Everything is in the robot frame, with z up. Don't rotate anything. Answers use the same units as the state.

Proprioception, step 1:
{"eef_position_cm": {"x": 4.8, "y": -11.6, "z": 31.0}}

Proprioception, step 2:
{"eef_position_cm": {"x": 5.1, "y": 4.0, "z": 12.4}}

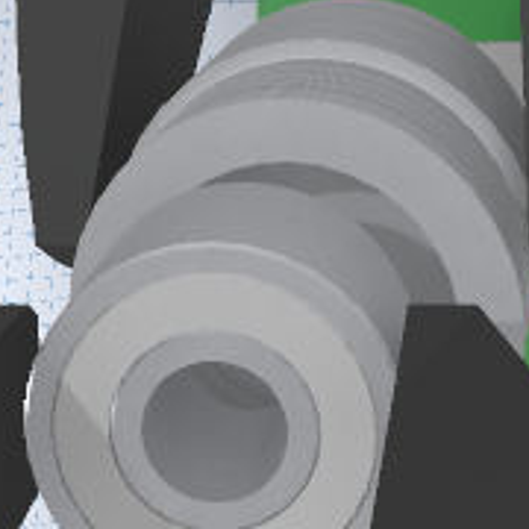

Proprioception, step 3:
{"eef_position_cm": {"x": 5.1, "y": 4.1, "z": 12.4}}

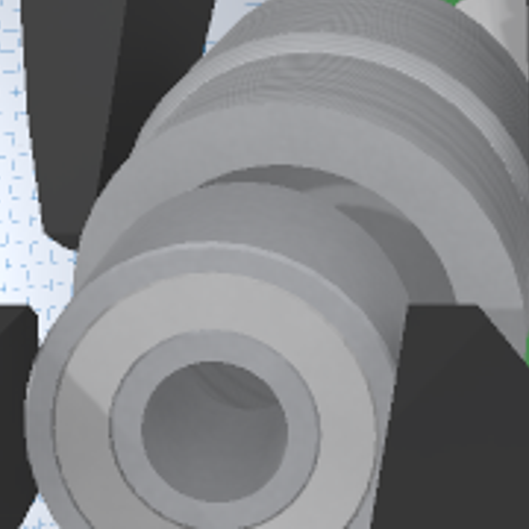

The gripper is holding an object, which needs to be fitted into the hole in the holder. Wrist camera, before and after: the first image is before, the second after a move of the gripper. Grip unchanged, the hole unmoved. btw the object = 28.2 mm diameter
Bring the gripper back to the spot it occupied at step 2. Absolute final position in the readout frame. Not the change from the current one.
{"x": 5.1, "y": 4.0, "z": 12.4}
